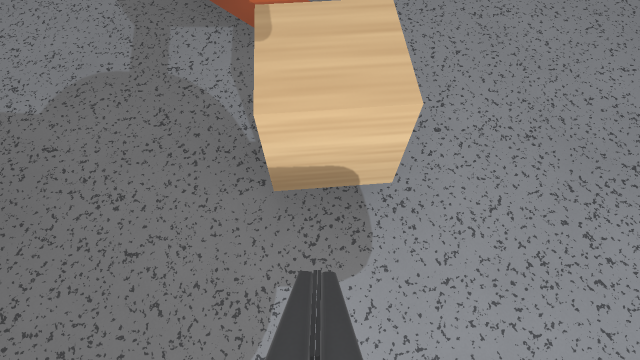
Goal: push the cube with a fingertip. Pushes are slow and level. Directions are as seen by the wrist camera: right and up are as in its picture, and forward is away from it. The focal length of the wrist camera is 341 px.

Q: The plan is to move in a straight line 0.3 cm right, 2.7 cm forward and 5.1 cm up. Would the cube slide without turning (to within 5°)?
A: Yes.

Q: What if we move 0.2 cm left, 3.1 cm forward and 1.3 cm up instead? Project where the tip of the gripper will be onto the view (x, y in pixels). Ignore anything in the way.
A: [312, 219]

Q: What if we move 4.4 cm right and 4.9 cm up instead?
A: [478, 101]

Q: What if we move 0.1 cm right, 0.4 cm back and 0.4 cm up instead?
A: [322, 271]

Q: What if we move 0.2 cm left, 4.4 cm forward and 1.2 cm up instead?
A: [314, 218]

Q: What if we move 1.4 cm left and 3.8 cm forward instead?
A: [280, 252]
